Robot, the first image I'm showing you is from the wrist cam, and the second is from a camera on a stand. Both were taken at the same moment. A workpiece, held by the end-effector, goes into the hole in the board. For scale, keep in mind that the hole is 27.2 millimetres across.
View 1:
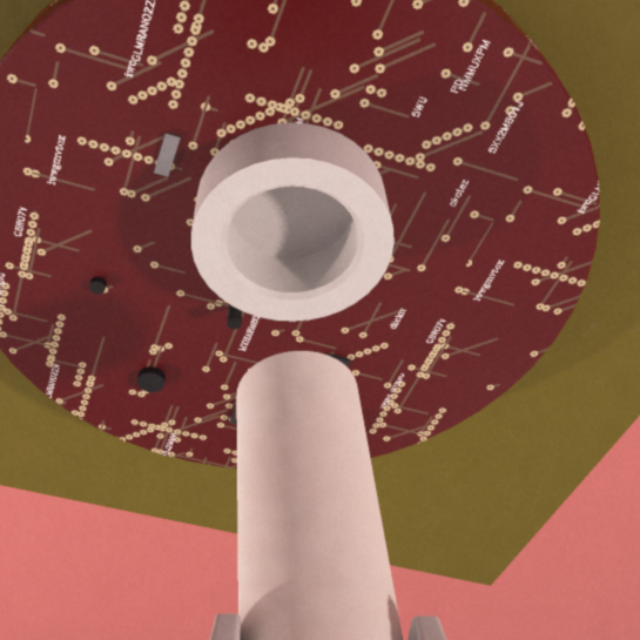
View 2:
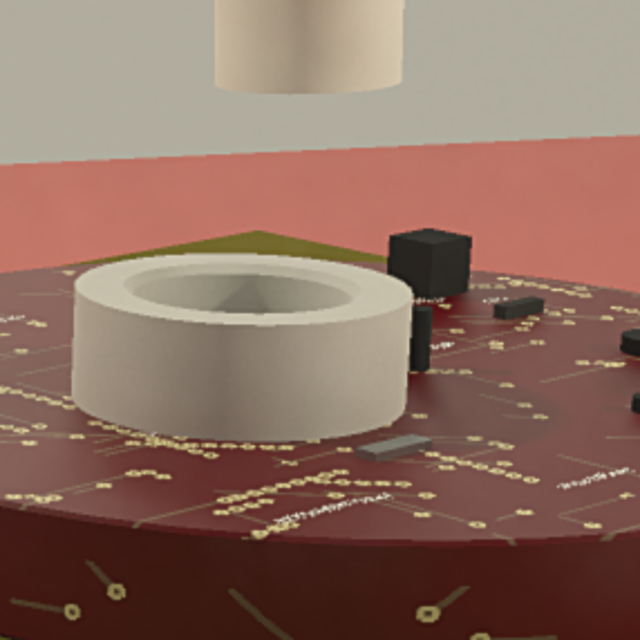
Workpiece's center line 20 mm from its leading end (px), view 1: [305, 484]

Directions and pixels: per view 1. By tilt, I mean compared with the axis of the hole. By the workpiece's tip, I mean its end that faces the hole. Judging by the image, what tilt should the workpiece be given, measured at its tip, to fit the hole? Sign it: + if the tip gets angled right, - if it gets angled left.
3°

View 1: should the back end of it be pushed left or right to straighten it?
left
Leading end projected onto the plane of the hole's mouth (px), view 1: [294, 314]

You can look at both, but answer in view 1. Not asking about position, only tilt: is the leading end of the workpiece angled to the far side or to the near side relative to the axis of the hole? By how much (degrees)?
0°
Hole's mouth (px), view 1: [292, 245]
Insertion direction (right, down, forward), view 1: [0.01, -0.54, 0.84]
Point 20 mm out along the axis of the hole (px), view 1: [294, 310]

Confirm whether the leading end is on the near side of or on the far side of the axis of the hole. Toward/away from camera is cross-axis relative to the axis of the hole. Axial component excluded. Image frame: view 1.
Far side
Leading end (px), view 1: [297, 394]
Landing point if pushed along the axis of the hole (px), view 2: [297, 260]
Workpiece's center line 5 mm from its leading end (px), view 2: [308, 42]
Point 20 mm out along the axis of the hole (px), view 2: [250, 127]
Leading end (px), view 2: [307, 82]
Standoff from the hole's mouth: 23 mm
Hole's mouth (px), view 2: [242, 287]
